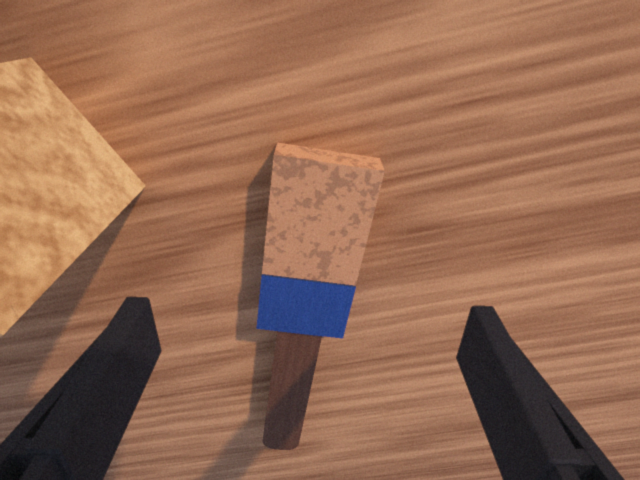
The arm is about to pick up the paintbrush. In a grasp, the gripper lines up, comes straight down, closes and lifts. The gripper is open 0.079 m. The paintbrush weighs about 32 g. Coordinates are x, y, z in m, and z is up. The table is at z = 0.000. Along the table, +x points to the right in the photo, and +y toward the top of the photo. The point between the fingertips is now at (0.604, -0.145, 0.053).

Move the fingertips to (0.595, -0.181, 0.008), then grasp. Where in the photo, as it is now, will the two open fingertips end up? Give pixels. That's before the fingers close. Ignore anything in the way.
(193, 317) and (390, 322)

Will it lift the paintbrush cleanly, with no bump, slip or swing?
Yes

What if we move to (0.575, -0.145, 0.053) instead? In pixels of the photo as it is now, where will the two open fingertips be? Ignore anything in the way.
(43, 325) and (350, 332)
